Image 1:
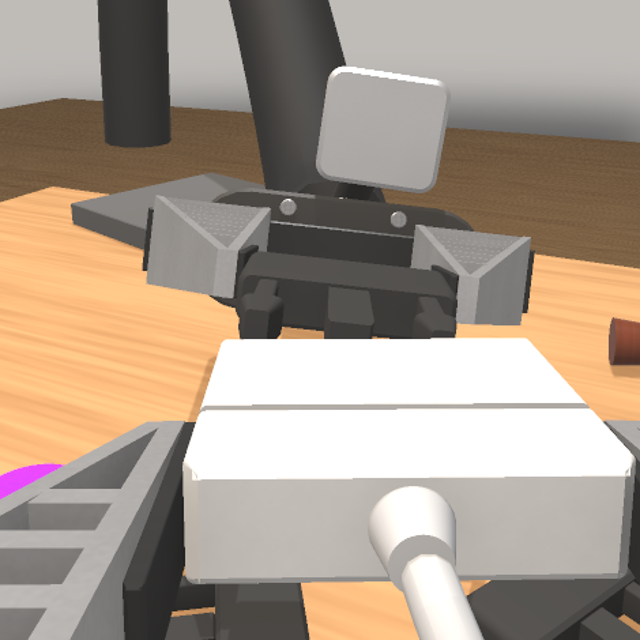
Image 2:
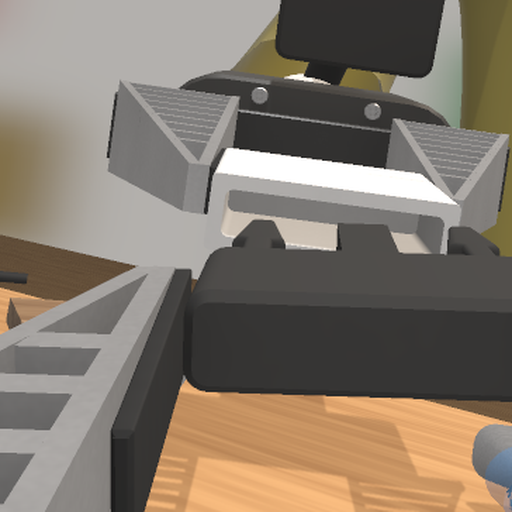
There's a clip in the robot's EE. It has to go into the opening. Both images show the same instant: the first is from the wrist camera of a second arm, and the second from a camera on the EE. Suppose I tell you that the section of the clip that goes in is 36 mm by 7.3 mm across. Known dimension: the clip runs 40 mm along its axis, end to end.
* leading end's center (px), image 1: [348, 343]
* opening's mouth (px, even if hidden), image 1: [376, 384]
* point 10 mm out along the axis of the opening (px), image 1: [369, 359]
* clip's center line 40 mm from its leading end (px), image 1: [345, 285]
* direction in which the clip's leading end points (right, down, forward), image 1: [-0.01, 0.16, -0.99]
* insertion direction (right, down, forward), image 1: [0.03, 0.17, -0.98]
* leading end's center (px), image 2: [361, 247]
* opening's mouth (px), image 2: [333, 226]
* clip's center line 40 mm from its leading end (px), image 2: [387, 348]
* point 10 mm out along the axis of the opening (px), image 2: [338, 240]
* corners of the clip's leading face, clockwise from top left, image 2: [250, 219], [473, 226], [470, 276], [249, 268]
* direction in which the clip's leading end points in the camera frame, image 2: [-0.01, -0.05, 1.00]
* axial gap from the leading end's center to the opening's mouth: 16 mm
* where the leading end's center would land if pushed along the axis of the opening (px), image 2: [350, 224]
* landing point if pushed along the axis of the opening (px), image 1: [355, 379]

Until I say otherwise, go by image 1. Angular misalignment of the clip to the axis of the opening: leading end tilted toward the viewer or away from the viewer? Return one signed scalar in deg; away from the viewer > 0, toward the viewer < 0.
-1.3

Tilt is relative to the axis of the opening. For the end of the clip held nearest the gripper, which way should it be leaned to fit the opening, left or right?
left

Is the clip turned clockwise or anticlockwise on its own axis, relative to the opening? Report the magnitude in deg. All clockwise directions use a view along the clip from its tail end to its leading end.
anticlockwise, 6.0°

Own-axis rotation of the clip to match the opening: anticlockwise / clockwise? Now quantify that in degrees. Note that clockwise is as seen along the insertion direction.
clockwise, 6.0°

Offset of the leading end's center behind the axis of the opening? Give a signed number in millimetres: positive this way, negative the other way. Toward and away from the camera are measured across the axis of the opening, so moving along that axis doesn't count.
-1

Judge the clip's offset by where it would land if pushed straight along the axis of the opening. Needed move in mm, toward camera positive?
-1 mm
